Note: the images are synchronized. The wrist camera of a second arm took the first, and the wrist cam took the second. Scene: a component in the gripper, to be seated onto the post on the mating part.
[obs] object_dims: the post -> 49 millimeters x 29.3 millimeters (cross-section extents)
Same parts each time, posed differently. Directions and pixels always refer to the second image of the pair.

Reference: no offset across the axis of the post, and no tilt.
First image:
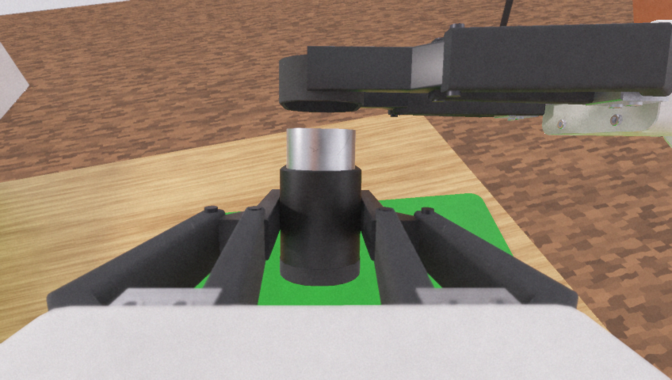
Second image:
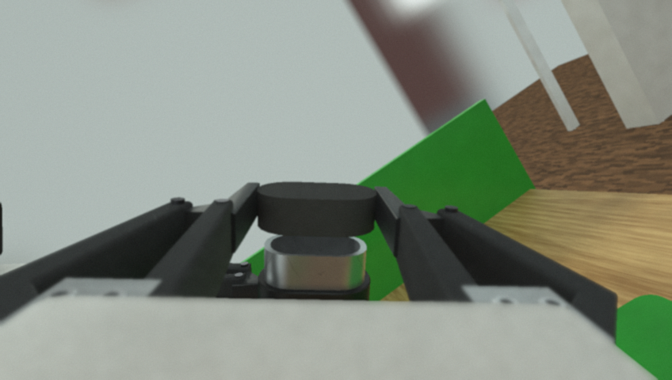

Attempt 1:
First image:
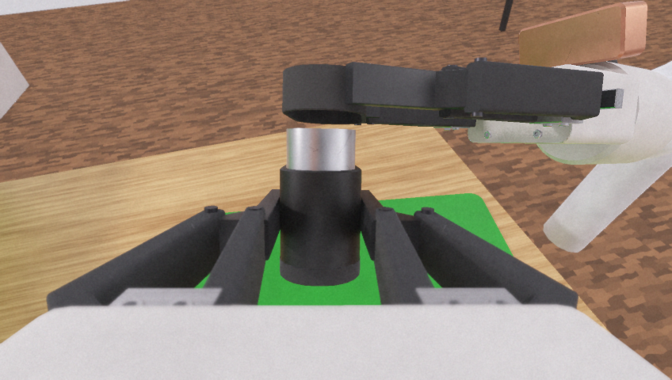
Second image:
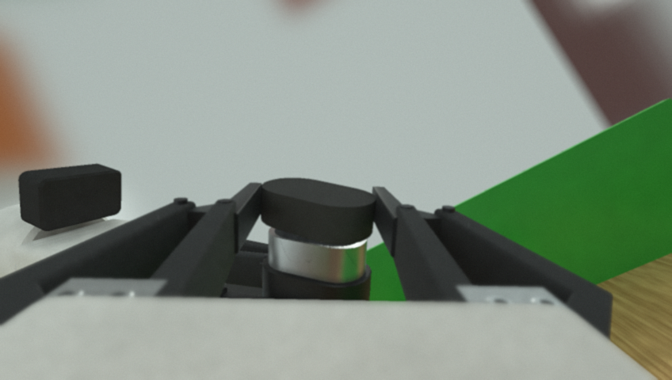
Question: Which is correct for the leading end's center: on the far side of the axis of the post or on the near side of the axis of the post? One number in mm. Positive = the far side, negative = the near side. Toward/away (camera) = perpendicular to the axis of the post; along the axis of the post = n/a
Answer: -2
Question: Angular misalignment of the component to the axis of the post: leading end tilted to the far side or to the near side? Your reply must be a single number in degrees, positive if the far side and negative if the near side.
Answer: 2
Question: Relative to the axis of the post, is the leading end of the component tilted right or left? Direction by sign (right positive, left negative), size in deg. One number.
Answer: -2
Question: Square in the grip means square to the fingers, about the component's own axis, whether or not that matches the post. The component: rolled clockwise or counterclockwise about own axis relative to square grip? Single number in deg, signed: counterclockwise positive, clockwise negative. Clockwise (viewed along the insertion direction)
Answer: -31
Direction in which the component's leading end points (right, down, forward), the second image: [-0.08, 0.96, 0.25]
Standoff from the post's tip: 6 mm

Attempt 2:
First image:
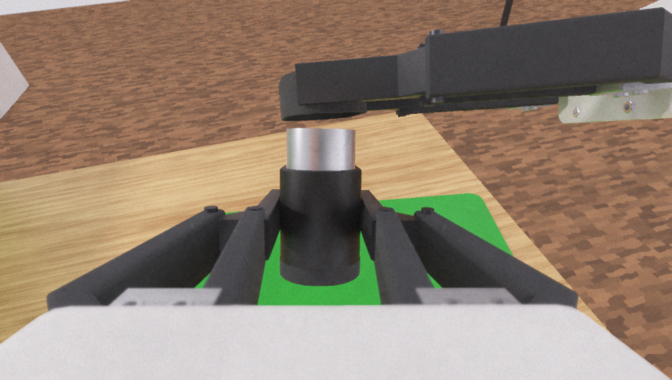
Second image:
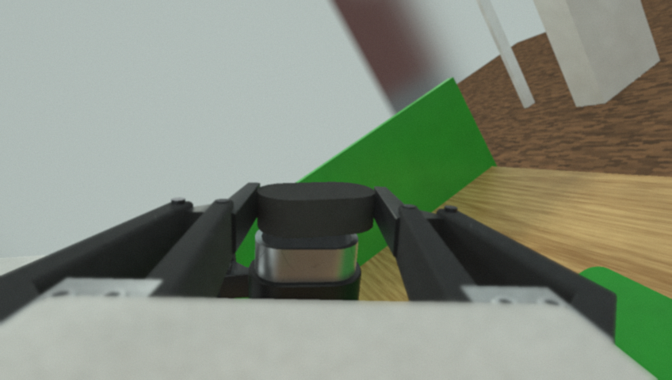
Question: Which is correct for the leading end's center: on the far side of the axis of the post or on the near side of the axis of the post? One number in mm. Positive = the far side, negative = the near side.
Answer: 0
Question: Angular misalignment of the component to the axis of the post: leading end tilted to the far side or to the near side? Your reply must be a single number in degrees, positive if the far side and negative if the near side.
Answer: -4
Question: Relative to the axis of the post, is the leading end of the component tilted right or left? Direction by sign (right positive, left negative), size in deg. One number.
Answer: 1
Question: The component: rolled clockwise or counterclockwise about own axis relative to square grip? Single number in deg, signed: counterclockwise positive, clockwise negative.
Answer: 16
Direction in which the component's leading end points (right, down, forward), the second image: [-0.04, 0.98, 0.22]
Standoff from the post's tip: 6 mm
